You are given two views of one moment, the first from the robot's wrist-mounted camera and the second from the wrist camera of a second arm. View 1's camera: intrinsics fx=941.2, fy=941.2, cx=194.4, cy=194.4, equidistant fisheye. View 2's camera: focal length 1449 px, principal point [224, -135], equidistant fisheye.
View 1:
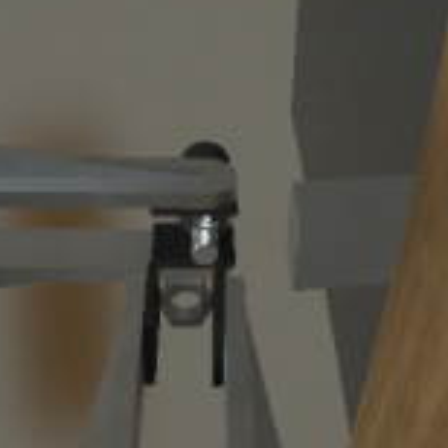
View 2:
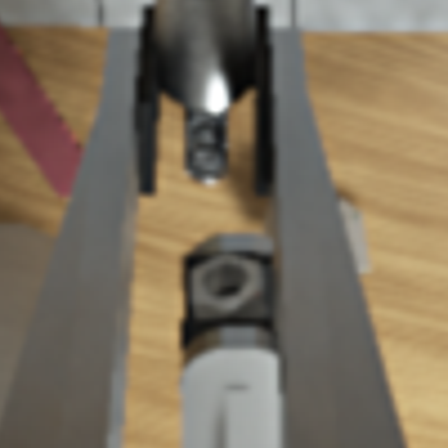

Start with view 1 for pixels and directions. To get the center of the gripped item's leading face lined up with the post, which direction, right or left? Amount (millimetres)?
4 mm right

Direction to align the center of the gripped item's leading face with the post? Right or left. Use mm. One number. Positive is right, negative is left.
4

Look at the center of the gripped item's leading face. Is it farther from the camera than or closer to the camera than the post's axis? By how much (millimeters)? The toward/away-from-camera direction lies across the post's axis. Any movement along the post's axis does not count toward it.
2 mm closer
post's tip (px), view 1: [204, 255]
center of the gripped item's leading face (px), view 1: [185, 294]
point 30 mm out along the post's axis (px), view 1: [203, 345]
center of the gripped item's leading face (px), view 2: [225, 280]
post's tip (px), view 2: [206, 169]
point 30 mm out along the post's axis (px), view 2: [208, 323]
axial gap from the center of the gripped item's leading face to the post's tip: 17 mm
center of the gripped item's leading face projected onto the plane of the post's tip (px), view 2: [225, 188]
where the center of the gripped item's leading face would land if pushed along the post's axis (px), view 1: [187, 245]
